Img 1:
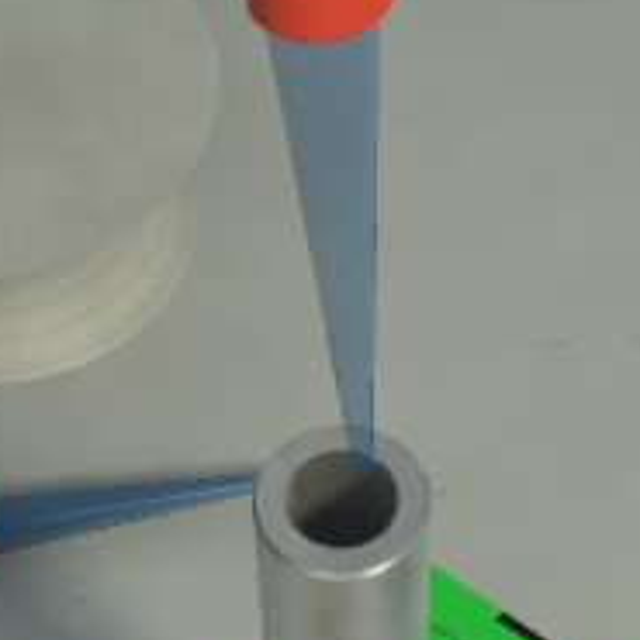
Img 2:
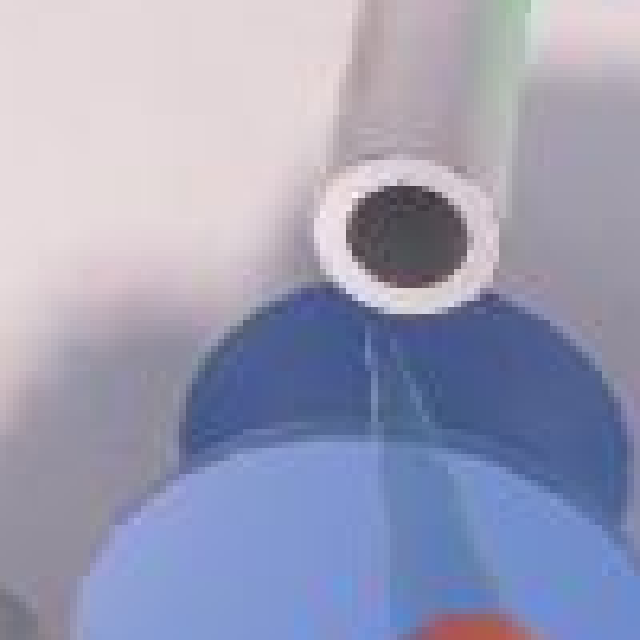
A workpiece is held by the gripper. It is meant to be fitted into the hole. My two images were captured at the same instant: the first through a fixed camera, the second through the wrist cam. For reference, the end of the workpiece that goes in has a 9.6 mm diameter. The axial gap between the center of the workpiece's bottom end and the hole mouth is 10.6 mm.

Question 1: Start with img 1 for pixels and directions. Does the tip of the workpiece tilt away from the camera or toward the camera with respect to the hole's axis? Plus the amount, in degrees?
14° toward

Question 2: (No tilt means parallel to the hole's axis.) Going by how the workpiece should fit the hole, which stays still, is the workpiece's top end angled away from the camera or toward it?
The top end is angled 14 degrees away from the camera.

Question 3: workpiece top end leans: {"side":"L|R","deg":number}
{"side":"L","deg":3}

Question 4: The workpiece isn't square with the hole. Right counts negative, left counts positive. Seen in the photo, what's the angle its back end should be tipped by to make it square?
-3°

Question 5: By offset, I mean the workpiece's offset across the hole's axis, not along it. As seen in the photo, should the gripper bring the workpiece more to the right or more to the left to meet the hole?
It should bring it more to the left.

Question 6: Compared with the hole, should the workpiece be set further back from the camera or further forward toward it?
Further back
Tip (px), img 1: [362, 462]
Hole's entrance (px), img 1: [341, 498]
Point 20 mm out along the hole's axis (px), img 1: [338, 386]
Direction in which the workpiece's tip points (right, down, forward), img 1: [0.05, 0.79, 0.61]
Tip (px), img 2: [377, 328]
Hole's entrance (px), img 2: [407, 237]
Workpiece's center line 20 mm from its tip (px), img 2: [406, 444]
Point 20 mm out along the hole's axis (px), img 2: [386, 367]
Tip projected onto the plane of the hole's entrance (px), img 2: [388, 261]
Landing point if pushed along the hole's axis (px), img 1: [363, 519]

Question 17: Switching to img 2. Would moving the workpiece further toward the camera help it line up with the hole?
Yes

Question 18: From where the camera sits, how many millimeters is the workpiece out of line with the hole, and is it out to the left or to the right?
1.3 mm, to the left

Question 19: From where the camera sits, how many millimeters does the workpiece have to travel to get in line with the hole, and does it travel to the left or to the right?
1.3 mm, to the right
